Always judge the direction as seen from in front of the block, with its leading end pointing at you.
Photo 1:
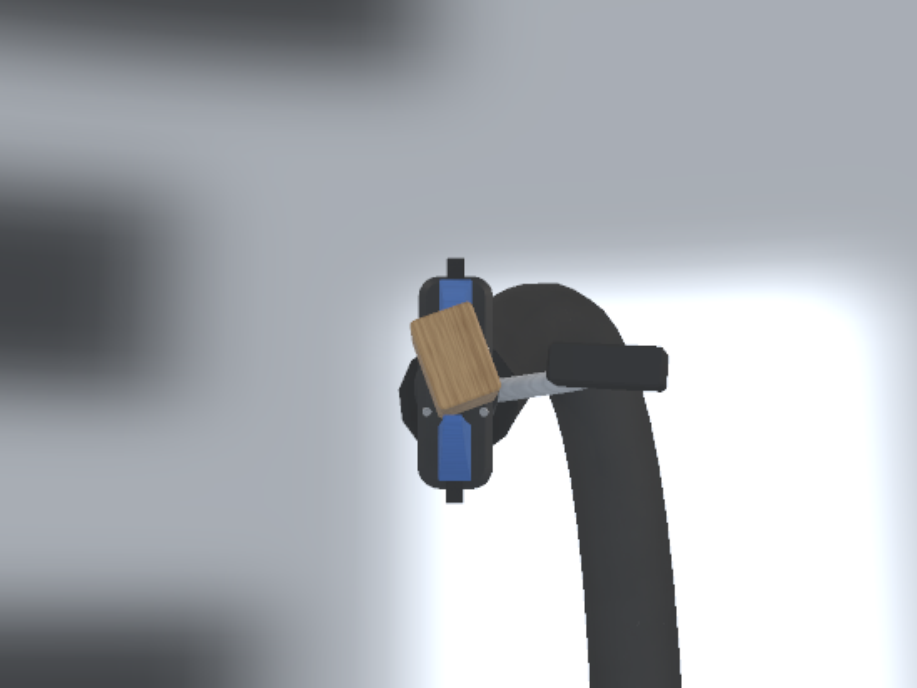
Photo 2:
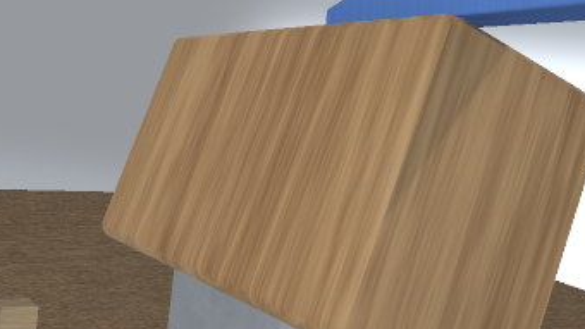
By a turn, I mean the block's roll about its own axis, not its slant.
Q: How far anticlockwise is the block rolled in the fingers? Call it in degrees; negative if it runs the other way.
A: +20
